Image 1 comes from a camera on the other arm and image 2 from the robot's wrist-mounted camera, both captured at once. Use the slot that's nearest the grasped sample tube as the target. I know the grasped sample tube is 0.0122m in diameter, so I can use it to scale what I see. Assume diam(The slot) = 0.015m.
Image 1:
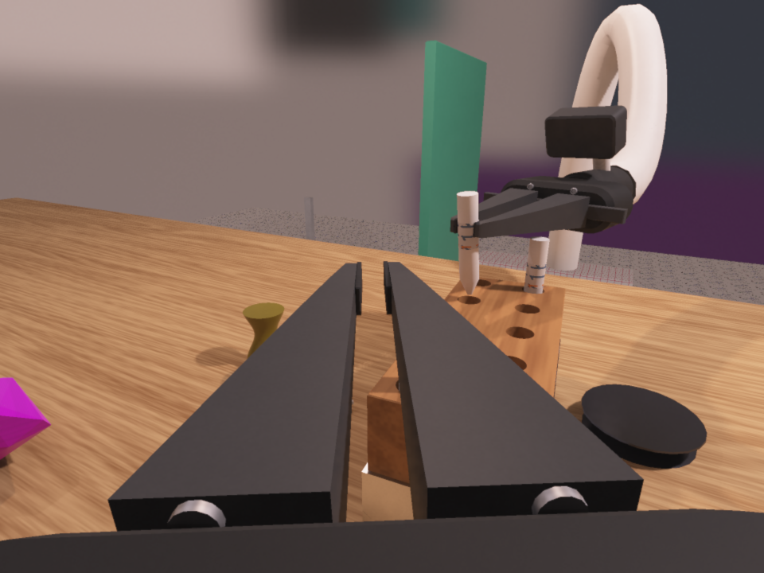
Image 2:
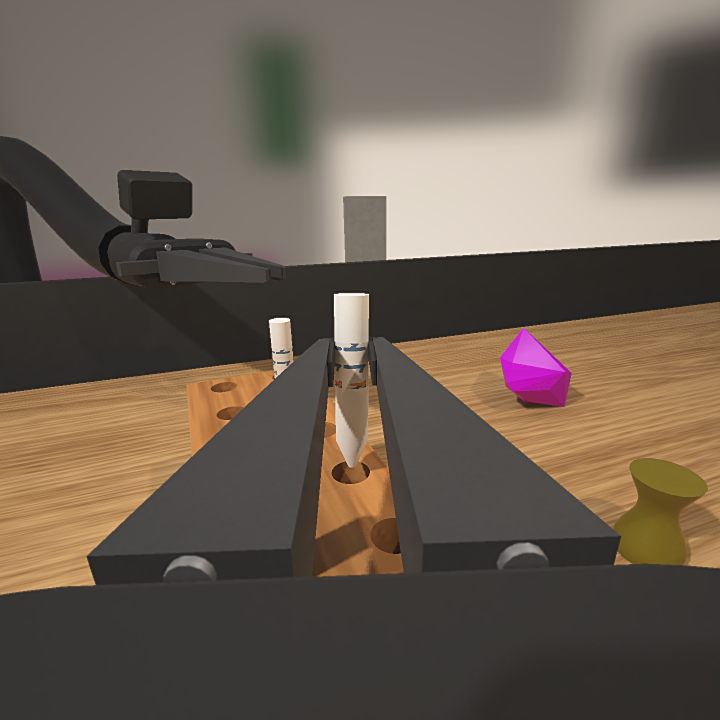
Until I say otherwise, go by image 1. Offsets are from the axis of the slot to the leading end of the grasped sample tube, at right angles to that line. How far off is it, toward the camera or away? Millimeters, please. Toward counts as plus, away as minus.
-1 mm
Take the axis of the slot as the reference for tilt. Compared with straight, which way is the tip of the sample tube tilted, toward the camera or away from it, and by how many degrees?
Away from the camera, 5.2°
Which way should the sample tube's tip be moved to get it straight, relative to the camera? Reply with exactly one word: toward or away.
toward
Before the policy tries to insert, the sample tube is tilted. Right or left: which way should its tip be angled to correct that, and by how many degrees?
Left, 5.0 degrees
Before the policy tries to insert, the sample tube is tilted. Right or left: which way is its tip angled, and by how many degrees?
Right, 5.0 degrees
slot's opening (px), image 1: x=469, y=299
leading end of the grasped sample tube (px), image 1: x=469, y=294
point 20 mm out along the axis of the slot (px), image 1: x=471, y=270
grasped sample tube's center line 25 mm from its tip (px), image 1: x=468, y=257
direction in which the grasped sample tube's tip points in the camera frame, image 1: [0.10, 0.91, 0.41]
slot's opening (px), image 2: x=350, y=472
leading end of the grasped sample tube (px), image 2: x=352, y=465
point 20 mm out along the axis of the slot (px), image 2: x=349, y=426
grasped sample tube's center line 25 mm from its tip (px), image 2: x=351, y=403
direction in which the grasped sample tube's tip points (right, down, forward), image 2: [0.00, 0.97, 0.22]
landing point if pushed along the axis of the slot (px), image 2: x=352, y=473
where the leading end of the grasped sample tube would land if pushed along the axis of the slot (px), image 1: x=469, y=299
